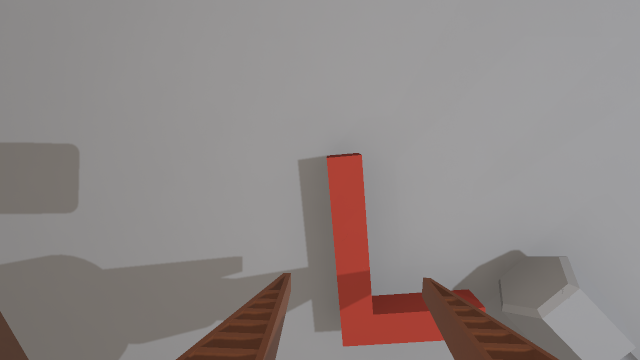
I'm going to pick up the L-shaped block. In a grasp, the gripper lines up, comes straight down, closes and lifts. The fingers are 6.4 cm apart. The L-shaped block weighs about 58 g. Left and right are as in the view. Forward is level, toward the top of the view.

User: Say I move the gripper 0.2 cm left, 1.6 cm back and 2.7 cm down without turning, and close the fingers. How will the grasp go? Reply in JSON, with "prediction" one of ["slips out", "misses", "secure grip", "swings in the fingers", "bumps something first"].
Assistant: {"prediction": "secure grip"}

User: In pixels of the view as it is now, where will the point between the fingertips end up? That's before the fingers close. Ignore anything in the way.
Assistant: [348, 287]

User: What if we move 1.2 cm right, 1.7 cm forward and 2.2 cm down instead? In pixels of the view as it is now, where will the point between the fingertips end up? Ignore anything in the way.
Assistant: [374, 235]
